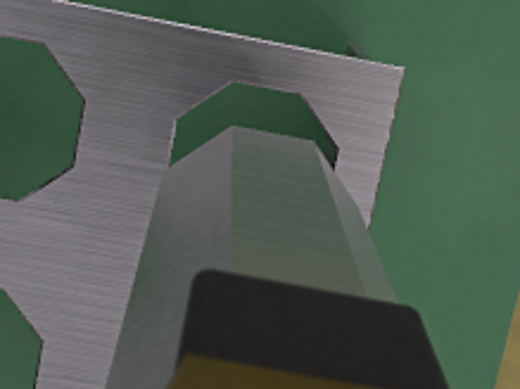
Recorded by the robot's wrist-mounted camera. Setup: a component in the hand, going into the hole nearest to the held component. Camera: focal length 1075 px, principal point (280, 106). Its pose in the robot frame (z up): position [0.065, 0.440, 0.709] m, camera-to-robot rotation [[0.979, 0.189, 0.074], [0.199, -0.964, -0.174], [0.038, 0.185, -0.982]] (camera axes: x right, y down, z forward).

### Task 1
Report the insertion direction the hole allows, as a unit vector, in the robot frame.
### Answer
[0.00, 0.00, -1.00]
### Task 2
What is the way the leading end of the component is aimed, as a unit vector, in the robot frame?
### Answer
[0.00, 0.00, -1.00]
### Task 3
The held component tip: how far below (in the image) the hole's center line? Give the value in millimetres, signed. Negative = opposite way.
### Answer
-0.1
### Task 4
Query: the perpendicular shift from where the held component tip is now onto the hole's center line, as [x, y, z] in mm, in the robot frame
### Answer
[0.0, -0.1, 0.0]
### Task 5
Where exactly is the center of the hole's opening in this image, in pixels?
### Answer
(250, 166)
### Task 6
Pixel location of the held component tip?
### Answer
(253, 226)
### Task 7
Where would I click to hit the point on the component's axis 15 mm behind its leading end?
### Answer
(255, 254)
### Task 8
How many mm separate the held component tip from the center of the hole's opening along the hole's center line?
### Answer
Unclear when looking along the axis: probably 32 to 55 mm. A look from the side would settle it.
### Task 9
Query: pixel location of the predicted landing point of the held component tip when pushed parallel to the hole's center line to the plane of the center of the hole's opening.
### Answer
(250, 166)
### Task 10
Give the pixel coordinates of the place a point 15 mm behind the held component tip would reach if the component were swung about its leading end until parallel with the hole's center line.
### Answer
(254, 254)
